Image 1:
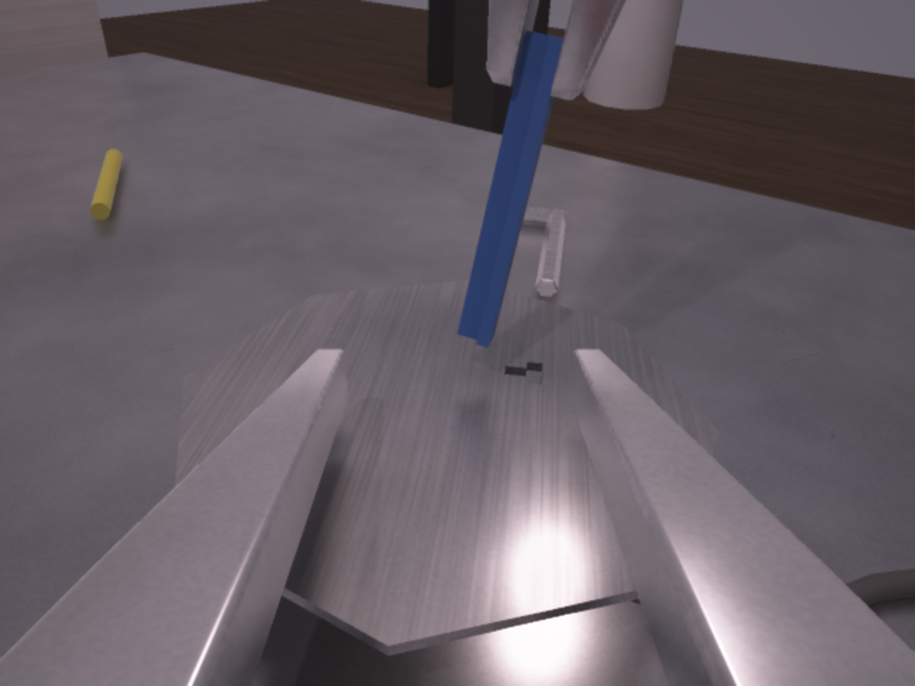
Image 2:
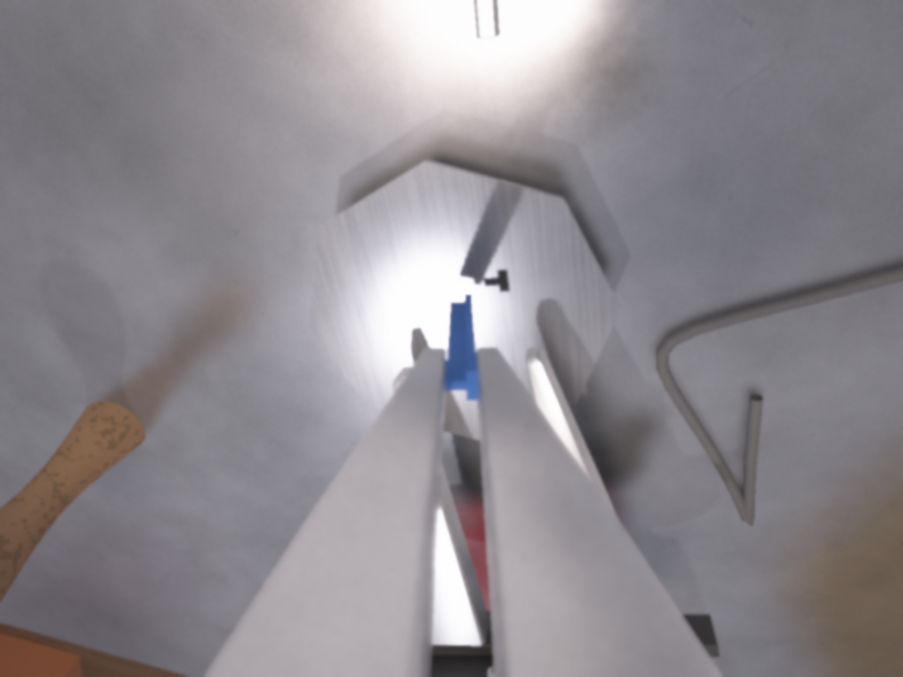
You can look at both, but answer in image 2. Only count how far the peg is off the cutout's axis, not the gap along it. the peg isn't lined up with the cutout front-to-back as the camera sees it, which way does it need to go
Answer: forward, toward the camera

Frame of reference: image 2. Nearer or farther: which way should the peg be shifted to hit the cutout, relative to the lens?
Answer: Nearer

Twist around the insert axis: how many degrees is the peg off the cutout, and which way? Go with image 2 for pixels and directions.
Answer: 9°, clockwise

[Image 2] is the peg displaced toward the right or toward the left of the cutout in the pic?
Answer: toward the left

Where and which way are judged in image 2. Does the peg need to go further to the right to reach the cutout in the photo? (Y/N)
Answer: Y

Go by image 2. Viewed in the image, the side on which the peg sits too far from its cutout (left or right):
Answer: Left

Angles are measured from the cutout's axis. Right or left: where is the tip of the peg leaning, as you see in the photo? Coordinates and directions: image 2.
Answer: left

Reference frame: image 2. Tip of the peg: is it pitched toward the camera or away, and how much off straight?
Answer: Away, 13°
